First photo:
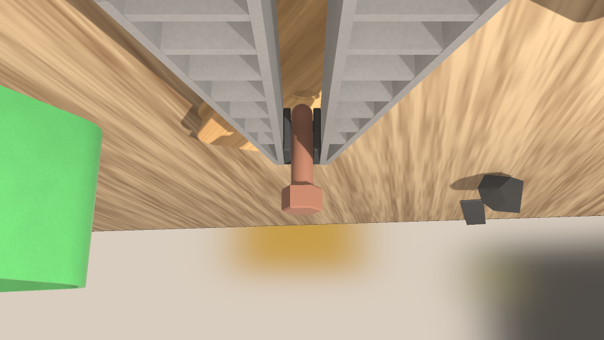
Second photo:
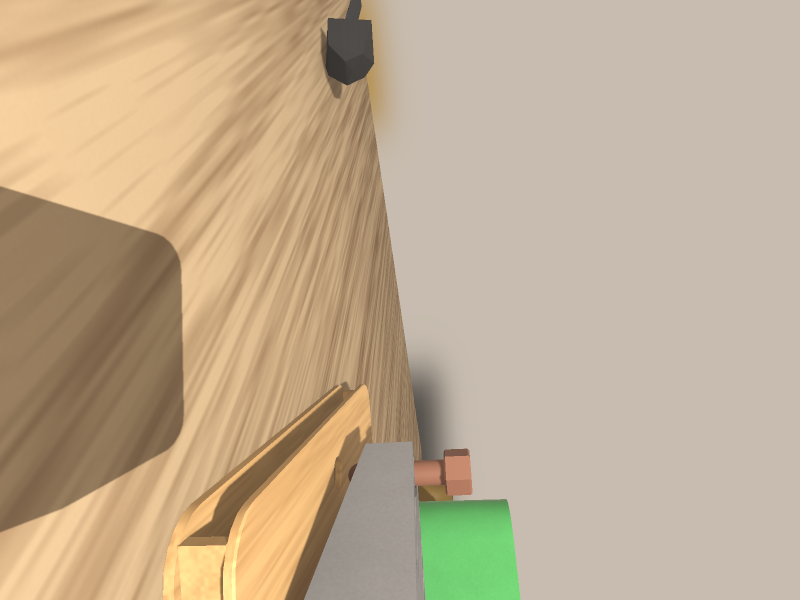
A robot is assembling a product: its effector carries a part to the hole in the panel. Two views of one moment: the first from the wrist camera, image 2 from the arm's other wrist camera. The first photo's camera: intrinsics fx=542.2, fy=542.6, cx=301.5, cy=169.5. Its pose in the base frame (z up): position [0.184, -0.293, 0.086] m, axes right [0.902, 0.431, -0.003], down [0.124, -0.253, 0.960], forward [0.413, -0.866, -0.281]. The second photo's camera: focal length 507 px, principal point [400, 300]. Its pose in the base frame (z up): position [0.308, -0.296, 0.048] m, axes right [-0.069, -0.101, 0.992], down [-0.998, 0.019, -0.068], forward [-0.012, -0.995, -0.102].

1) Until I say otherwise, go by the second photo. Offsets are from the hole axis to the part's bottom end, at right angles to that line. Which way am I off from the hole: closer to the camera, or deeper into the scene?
Deeper into the scene.
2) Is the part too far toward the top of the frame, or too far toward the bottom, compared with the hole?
Too far toward the bottom
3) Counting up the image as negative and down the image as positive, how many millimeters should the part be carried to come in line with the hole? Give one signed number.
-0.8 mm
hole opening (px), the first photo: [305, 96]
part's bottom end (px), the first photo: [302, 104]
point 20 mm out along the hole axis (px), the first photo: [305, 153]
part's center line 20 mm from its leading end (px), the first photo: [302, 163]
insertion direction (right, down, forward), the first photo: [0.00, -0.96, 0.28]
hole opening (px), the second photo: [338, 473]
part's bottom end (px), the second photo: [348, 475]
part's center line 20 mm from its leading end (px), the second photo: [416, 473]
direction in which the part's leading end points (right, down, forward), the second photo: [-0.99, 0.07, 0.10]
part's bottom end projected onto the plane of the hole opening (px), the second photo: [338, 475]
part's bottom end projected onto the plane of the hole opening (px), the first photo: [302, 96]
